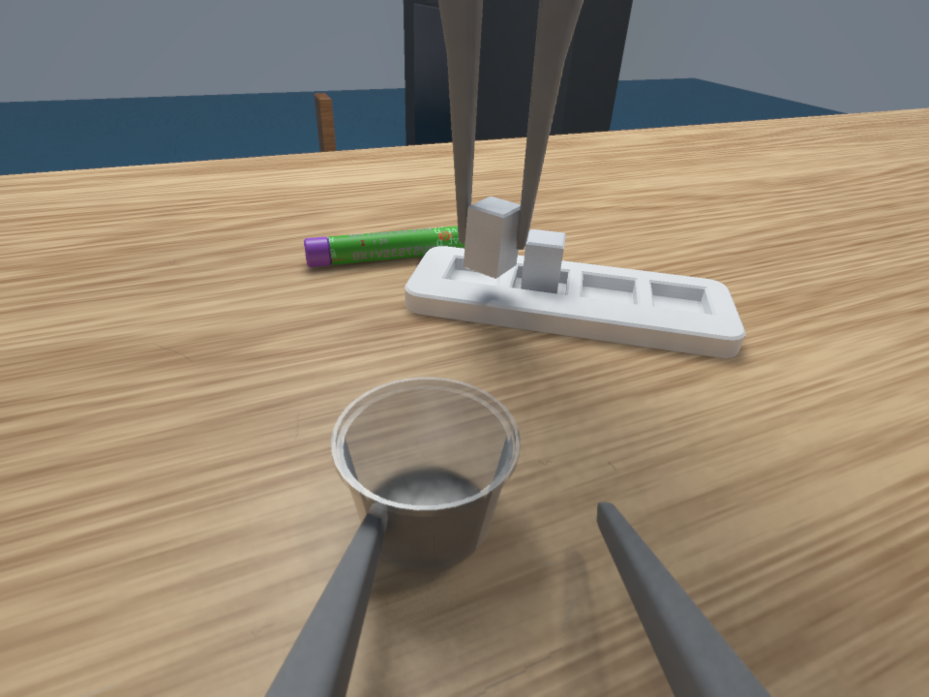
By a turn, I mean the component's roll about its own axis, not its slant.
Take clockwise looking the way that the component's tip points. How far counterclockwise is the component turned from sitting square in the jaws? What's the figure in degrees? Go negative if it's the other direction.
-22.0
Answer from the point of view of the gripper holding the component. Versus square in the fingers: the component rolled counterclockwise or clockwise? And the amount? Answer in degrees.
Clockwise, 22.0°
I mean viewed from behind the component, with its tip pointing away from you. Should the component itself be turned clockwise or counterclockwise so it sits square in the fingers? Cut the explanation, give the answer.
Counterclockwise
